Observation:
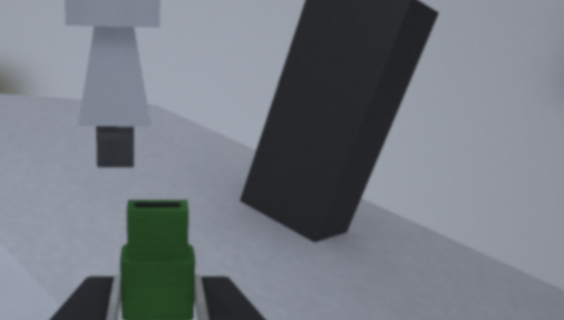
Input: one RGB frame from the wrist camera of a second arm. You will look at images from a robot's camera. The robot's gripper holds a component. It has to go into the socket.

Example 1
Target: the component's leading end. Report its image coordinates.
[115, 166]
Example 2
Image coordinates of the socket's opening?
[157, 204]
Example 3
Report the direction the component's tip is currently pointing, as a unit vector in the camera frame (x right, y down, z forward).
[-0.02, 0.94, 0.33]
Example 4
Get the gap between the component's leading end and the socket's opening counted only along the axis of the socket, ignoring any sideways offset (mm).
5.3
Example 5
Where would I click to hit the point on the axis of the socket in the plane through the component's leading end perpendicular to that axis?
[157, 179]
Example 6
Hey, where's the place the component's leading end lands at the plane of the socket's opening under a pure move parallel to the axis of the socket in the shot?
[116, 190]
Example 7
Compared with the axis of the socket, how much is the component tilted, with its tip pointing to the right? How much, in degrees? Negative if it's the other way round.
-1.2
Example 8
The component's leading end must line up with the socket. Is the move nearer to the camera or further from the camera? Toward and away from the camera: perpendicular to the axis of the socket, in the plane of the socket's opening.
nearer
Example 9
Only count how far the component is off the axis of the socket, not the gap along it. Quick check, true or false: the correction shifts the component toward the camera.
True
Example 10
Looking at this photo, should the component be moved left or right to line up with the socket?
It should be moved right.
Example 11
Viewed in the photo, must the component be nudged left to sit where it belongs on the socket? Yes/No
No
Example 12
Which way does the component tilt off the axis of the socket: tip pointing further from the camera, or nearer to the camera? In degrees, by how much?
0.8 deg further
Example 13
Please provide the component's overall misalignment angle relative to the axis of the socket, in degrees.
1.4
